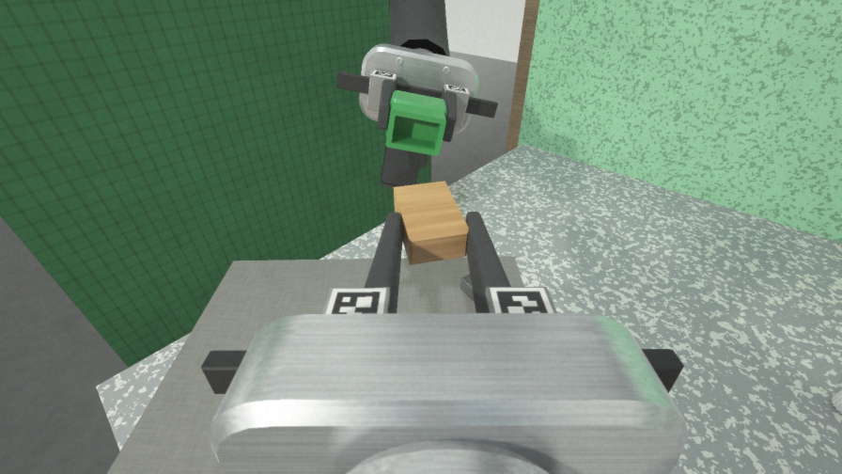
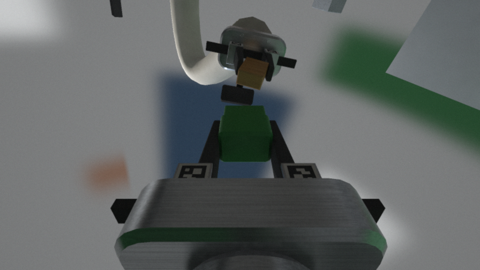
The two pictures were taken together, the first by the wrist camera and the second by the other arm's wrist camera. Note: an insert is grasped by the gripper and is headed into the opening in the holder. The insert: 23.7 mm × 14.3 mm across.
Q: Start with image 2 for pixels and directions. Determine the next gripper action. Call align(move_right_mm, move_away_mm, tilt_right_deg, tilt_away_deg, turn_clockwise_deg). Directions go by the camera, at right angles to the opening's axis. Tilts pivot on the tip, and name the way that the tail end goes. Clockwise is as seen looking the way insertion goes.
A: align(-6.3, 14.2, -14, 4, 11)
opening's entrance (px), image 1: (415, 133)
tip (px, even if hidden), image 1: (419, 196)
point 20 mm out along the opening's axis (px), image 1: (414, 146)
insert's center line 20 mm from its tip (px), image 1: (429, 222)
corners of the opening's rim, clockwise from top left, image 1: (395, 115), (440, 123), (434, 150), (391, 142)
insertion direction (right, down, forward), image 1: [0.01, -0.55, 0.84]
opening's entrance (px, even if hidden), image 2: (244, 117)
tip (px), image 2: (249, 80)
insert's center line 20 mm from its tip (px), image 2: (253, 72)
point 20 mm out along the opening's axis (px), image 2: (243, 106)
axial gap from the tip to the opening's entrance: 44 mm
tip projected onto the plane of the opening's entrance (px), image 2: (251, 100)
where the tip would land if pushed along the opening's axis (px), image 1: (419, 160)
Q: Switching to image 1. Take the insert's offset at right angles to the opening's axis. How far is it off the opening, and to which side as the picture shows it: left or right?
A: 3 mm to the right
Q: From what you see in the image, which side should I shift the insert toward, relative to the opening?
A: The left
